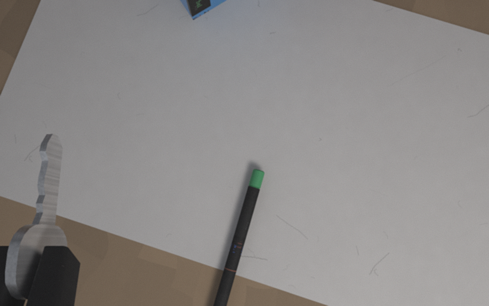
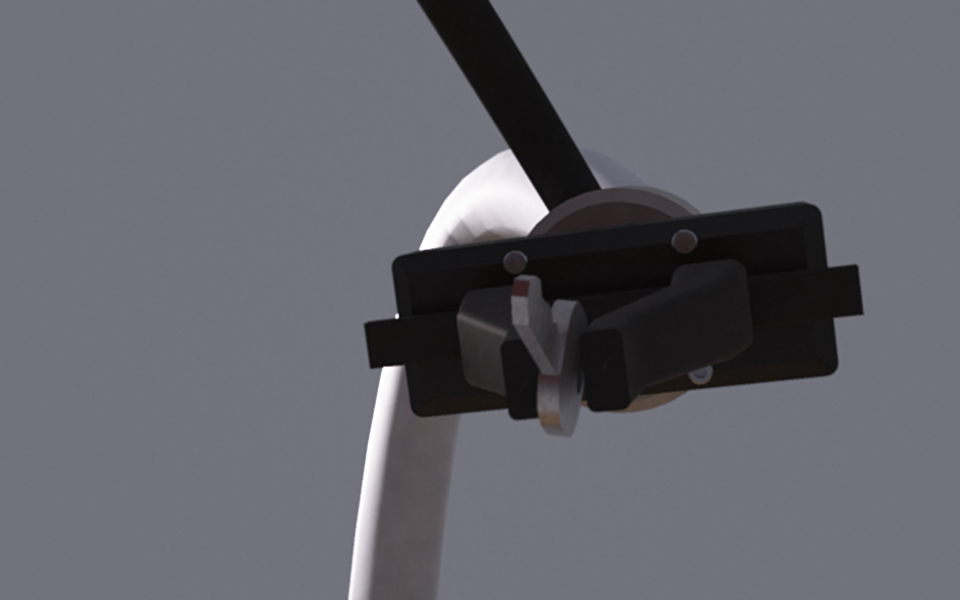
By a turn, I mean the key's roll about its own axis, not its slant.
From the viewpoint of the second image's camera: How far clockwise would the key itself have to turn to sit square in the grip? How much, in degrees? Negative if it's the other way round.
-12
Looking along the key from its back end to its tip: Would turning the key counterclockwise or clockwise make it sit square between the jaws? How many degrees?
12° clockwise
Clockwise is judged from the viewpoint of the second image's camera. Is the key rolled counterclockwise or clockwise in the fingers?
Clockwise
